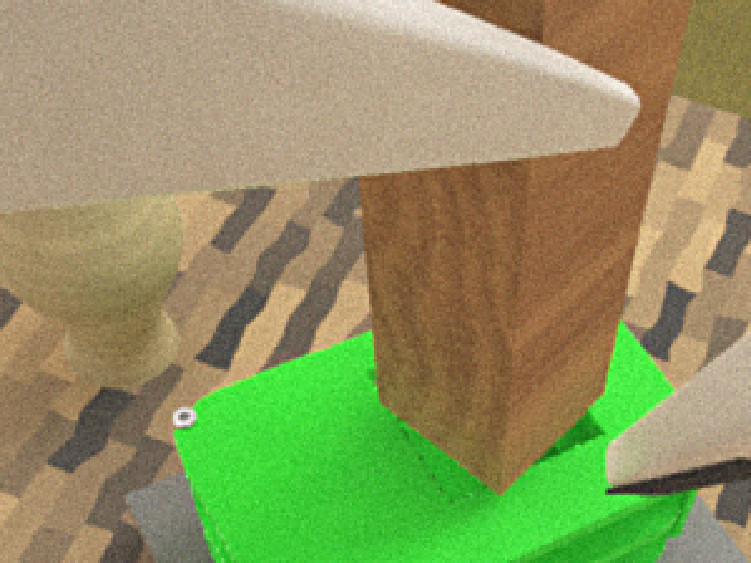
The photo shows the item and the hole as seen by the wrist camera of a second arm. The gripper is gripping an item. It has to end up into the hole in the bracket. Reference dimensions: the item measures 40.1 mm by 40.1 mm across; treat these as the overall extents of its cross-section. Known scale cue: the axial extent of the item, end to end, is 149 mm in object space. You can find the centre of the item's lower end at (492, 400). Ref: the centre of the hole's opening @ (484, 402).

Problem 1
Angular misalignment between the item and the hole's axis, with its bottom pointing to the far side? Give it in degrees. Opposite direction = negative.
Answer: 3.2

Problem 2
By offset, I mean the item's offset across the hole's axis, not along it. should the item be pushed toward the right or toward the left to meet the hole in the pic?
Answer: toward the left

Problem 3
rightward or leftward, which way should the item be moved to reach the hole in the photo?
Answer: leftward

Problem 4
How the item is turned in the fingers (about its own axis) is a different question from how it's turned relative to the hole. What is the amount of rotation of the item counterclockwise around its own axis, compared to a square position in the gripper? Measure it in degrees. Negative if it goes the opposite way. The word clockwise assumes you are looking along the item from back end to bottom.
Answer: 19.3

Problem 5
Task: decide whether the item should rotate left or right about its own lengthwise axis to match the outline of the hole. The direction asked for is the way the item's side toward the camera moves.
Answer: left

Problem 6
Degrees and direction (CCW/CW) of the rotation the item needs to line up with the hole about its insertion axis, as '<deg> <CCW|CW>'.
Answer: 19.4 CW

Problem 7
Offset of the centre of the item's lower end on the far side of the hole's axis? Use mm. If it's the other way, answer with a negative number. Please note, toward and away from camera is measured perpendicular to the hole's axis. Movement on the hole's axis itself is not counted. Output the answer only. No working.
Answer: -2.3
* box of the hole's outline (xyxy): [367, 313, 603, 500]
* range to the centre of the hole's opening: 29.0 cm
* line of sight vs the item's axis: 35.0°
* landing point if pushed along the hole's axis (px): (490, 410)
